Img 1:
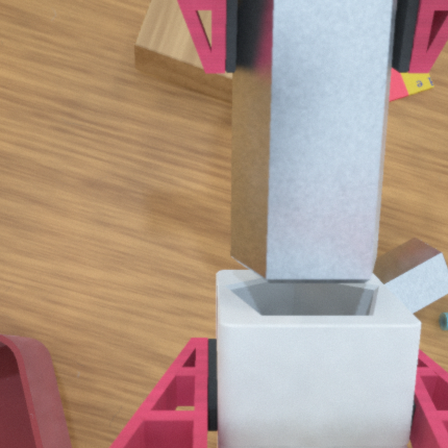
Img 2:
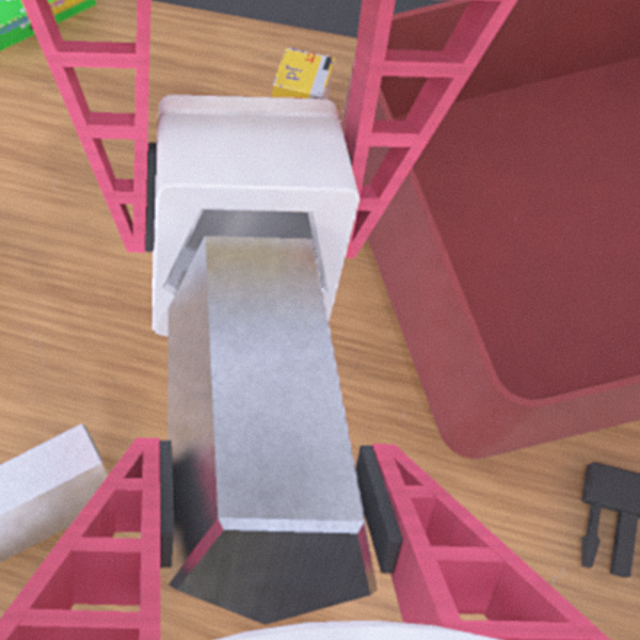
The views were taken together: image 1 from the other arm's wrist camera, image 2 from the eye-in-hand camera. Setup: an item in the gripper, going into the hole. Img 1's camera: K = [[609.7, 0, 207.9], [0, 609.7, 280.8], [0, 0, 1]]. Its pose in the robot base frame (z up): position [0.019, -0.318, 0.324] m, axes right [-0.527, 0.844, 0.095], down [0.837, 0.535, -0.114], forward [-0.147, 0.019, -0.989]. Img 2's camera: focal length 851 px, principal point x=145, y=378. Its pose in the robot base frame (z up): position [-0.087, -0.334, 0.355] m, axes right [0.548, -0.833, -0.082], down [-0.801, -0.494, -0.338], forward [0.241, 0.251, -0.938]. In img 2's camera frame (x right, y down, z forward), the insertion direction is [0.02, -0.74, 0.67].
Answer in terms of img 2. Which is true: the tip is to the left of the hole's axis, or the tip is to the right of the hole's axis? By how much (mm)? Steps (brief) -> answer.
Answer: Tip at x=250, y=289, hole at x=248, y=269
Gap along the axis ≈ 6.3 mm
Pushed straight in, it lands at x=248, y=269
Its miss has a component of 0.2 px to the left
Scale that way ≈ 4.65 px/mm
Offset = 0.2 / 4.65 = 0.0 mm
Answer: 0.0 mm

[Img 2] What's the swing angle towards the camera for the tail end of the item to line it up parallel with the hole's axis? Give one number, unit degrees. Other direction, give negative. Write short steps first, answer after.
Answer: Tip at x=250, y=289
50 mm back along its center line: x=268, y=482
If it were straight, that would be at x=269, y=482
The difference has a component of 0.1 px further from the camera
At about 3.36 px/mm, that's 0.1 / 3.36 = 0.0 mm
Its tail end leans asin(0.0 / 50) = 0° that way
Answer: 0

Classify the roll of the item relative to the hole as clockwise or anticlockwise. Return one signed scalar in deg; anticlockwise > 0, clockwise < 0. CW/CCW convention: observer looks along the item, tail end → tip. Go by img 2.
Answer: 0

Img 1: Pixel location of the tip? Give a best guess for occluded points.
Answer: x=307, y=266

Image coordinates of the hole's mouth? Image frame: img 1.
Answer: x=305, y=293

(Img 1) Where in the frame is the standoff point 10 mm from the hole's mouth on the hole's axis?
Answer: x=307, y=250

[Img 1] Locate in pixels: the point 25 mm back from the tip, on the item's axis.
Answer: x=312, y=154

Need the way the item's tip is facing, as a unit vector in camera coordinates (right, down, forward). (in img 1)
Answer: [0.00, 0.96, 0.28]

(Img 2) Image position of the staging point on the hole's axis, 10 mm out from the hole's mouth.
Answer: x=251, y=300

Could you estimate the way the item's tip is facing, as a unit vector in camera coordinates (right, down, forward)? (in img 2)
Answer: [0.02, -0.74, 0.67]

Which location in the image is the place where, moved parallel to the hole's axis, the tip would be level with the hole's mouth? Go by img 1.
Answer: x=305, y=293

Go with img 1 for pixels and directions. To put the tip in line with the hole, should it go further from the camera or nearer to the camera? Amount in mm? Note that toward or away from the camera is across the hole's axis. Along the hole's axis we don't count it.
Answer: 0.0 mm

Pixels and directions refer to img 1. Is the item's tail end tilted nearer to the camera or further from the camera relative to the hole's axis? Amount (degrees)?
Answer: 0 deg
